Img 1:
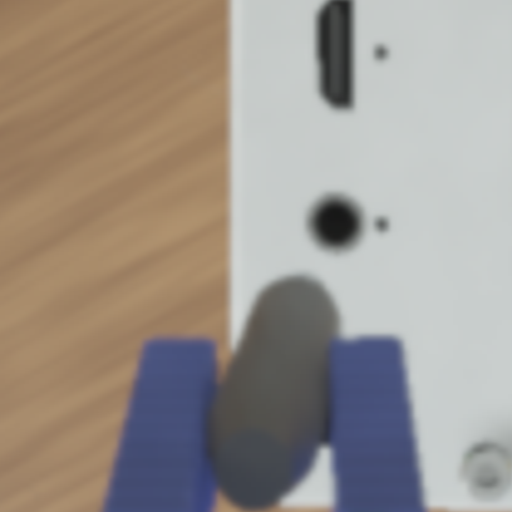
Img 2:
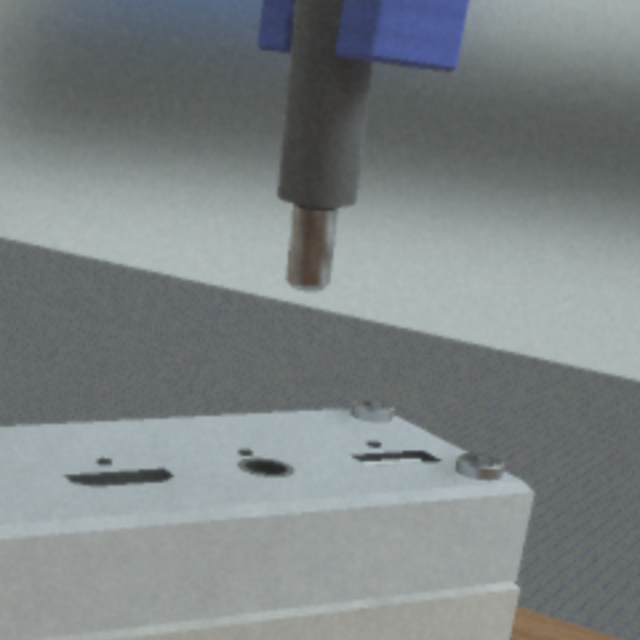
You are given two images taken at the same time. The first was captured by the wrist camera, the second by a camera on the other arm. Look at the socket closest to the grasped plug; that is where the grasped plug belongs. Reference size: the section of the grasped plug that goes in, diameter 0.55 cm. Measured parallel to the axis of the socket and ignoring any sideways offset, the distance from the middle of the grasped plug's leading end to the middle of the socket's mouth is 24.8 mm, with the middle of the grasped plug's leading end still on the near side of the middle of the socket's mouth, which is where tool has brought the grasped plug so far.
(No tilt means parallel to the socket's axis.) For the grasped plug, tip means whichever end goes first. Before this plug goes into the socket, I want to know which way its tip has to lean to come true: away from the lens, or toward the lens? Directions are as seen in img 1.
Toward the lens
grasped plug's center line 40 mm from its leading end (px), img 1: (265, 426)
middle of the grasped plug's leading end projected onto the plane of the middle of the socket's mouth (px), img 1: (310, 227)
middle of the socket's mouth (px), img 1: (336, 223)

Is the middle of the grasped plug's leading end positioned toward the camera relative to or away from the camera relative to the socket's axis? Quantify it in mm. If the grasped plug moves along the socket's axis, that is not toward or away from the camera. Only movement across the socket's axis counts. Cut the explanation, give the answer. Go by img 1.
away, 0.8 mm

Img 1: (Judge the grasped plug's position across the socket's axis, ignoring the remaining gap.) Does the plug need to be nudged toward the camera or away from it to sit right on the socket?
Toward it
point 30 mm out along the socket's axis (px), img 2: (295, 241)
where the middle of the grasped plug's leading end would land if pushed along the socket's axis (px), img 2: (281, 475)
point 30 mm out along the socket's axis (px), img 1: (331, 306)

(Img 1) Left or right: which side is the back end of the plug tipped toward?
Left

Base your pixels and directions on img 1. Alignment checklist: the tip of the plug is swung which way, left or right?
right
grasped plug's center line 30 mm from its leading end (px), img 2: (334, 34)
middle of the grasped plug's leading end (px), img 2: (307, 287)
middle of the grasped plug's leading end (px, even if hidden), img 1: (303, 294)
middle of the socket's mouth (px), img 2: (266, 467)
